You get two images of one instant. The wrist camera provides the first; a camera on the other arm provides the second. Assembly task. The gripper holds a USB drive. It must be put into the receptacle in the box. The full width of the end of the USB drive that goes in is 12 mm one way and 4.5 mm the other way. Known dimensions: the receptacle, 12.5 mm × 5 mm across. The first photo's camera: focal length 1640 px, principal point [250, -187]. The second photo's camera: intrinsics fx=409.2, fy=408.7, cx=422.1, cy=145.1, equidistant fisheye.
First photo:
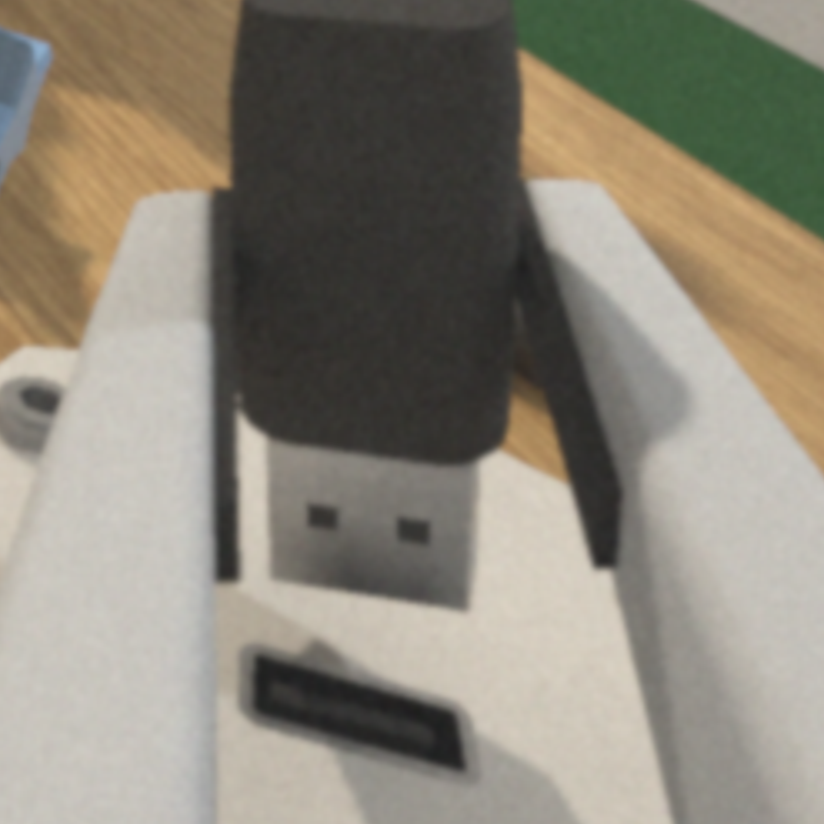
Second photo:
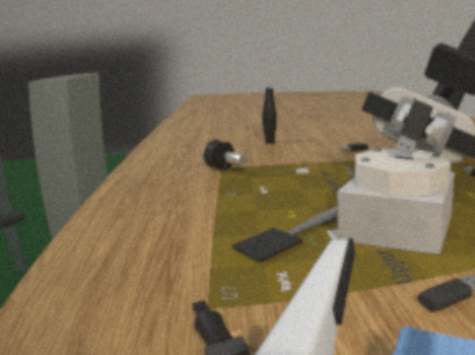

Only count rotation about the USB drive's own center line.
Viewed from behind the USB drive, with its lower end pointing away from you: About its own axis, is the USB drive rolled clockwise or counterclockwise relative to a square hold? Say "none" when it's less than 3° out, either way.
clockwise
